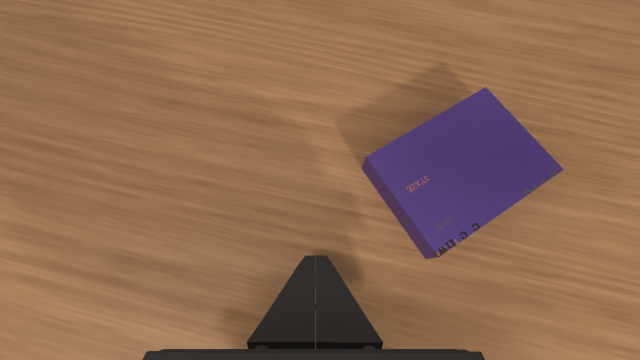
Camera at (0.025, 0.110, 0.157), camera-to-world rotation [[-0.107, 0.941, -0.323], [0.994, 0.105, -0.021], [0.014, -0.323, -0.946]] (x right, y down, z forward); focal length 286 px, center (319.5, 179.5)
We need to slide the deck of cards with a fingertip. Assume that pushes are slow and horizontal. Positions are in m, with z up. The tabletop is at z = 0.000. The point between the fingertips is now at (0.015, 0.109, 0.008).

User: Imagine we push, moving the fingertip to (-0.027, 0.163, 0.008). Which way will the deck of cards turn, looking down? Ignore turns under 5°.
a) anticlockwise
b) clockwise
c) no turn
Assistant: c
